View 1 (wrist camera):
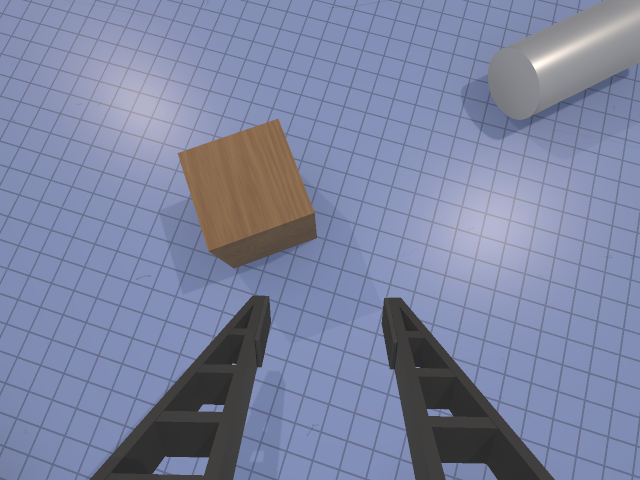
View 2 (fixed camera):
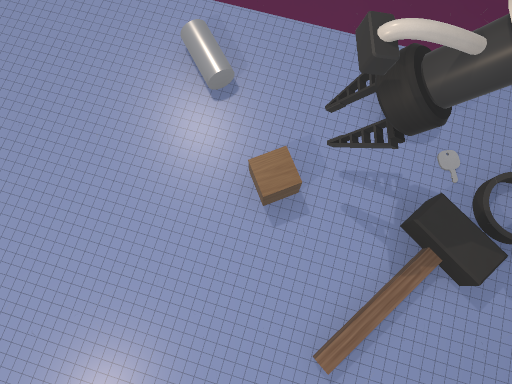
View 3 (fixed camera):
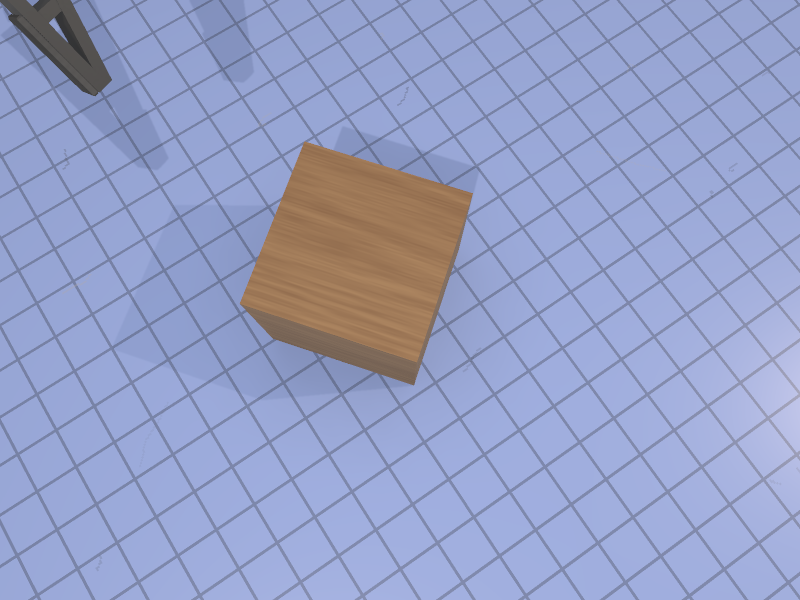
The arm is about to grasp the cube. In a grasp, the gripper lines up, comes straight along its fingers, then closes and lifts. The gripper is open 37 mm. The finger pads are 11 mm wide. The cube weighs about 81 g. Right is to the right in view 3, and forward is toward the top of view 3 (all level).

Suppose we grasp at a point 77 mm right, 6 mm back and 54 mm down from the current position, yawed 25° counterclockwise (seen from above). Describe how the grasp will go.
A finger hits the cube on the way in.
